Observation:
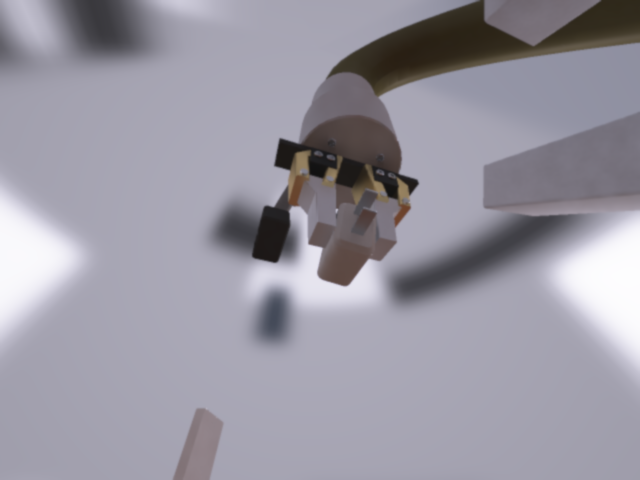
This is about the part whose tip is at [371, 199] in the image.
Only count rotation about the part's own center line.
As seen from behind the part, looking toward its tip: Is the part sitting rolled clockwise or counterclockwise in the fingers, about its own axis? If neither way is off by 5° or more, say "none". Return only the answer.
Counterclockwise
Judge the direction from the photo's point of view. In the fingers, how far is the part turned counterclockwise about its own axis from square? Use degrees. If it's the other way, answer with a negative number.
-7
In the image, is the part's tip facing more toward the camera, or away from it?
Toward
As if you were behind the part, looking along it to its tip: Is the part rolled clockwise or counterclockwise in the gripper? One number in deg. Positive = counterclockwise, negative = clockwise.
7
